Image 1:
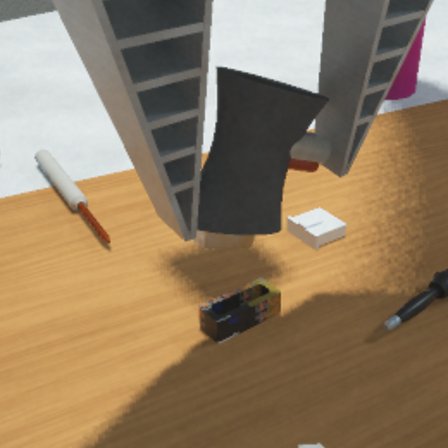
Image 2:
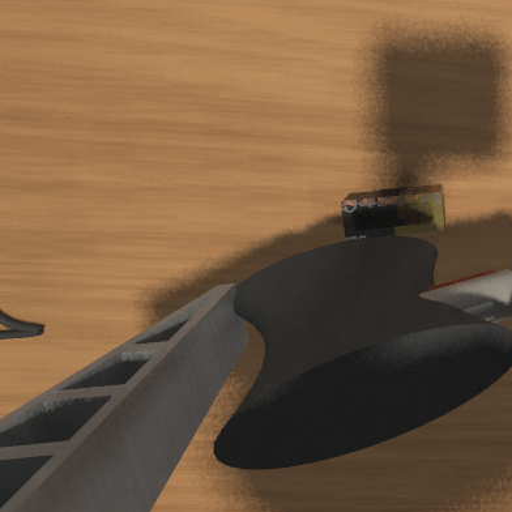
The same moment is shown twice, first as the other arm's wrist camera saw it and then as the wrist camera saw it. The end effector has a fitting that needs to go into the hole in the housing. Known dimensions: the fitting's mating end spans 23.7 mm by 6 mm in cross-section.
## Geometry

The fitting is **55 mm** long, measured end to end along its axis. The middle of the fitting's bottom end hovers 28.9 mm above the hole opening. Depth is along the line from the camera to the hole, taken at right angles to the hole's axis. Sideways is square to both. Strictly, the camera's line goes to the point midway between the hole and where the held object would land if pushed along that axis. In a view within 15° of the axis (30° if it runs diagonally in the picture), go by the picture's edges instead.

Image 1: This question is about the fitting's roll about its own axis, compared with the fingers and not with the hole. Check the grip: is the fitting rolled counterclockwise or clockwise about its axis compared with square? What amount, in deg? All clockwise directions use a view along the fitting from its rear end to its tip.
clockwise, 0.5 deg
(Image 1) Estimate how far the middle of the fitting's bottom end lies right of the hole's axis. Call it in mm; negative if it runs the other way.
-6.2
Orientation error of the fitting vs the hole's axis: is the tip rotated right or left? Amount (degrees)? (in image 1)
left, 18.6 deg
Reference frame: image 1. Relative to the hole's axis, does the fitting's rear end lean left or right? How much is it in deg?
right, 18.6 deg
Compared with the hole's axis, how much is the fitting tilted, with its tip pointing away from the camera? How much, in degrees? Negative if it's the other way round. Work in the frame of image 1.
-11.8
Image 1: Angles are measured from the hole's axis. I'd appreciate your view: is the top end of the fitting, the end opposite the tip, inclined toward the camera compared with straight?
No
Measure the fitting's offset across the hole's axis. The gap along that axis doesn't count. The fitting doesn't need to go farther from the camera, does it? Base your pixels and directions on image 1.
Yes, it does.
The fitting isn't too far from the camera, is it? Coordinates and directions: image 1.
No, it isn't.
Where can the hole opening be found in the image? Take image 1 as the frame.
(240, 299)
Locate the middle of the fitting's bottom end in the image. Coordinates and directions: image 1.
(222, 244)
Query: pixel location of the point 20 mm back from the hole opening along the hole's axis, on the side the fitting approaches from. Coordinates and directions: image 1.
(240, 253)
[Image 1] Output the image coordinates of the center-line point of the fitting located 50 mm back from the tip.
(271, 100)
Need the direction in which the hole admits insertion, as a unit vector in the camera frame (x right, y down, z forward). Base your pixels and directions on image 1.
[-0.04, 0.82, 0.57]
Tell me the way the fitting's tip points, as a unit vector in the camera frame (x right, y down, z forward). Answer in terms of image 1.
[-0.34, 0.88, 0.34]
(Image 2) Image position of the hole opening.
(393, 215)
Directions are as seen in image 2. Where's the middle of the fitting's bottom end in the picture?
(337, 265)
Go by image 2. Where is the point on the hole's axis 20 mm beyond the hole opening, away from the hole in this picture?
(381, 238)
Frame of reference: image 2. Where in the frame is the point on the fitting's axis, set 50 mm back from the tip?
(380, 372)
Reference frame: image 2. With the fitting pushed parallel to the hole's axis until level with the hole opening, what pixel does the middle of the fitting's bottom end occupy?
(361, 227)
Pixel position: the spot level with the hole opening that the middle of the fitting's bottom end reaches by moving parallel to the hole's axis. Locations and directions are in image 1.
(223, 312)
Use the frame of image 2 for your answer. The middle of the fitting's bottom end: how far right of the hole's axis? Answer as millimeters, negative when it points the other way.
-6.4
